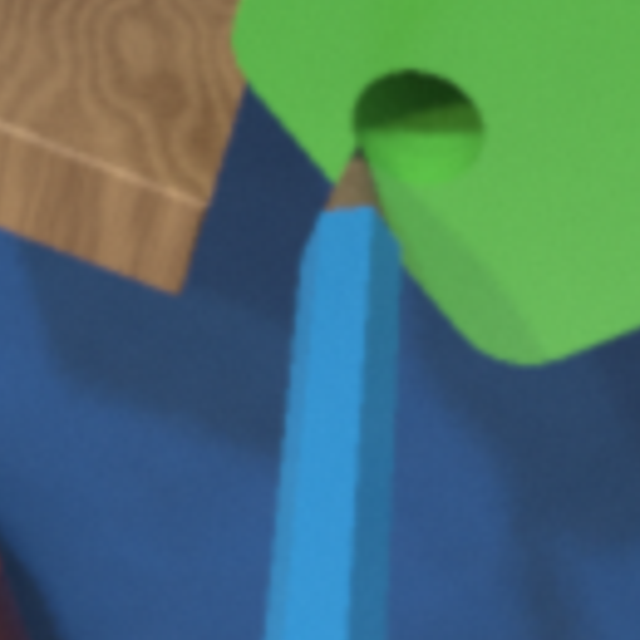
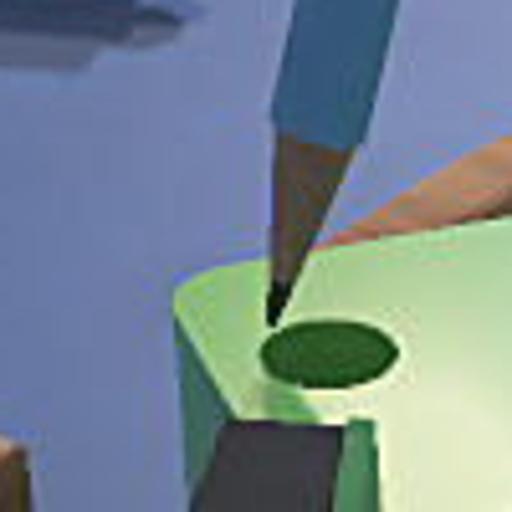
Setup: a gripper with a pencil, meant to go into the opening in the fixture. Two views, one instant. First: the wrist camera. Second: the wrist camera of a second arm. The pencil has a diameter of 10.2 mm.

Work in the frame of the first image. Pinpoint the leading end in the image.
(358, 149)
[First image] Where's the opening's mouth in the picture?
(418, 129)
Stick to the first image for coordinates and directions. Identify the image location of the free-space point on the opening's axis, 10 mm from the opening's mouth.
(399, 199)
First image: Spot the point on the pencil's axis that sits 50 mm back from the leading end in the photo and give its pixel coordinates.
(340, 413)
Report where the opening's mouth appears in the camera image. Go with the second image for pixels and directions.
(328, 353)
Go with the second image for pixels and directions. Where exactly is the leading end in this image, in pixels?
(271, 325)
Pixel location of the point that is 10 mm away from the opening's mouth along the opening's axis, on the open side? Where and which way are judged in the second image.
(326, 270)
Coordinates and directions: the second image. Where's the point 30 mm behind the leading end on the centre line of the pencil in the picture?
(335, 49)
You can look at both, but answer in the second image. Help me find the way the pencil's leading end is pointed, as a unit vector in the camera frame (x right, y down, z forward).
[-0.26, 0.90, 0.34]
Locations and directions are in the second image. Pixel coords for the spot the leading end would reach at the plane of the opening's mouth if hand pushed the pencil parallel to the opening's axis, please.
(272, 349)
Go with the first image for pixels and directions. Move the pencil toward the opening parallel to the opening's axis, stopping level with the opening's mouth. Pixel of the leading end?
(364, 129)
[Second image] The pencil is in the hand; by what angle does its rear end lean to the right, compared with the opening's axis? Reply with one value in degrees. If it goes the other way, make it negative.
15
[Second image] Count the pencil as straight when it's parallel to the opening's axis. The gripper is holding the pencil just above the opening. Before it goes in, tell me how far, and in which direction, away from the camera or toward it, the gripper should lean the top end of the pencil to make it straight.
13 degrees, toward the camera
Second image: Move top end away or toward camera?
toward
